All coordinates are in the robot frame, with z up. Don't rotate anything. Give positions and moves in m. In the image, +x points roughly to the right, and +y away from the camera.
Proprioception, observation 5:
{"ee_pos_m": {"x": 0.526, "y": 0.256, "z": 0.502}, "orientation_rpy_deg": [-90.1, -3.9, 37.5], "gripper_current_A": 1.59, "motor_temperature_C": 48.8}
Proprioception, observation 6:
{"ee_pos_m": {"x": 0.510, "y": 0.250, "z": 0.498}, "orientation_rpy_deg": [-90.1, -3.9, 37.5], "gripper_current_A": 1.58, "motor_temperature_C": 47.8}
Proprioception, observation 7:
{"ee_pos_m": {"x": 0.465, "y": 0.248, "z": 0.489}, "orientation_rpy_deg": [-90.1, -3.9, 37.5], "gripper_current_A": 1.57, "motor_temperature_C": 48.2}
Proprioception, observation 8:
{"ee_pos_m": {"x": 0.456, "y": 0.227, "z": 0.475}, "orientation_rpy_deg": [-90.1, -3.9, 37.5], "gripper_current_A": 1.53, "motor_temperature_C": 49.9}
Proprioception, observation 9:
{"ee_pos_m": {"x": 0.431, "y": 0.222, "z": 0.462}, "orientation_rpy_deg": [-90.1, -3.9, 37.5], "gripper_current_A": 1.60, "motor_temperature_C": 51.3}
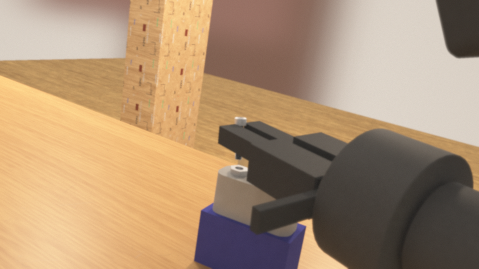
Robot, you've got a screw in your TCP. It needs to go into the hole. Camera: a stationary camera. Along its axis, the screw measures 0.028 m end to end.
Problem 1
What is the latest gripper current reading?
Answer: 1.60 A

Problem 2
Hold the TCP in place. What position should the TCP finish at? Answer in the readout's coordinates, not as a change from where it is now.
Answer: {"x": 0.431, "y": 0.222, "z": 0.462}
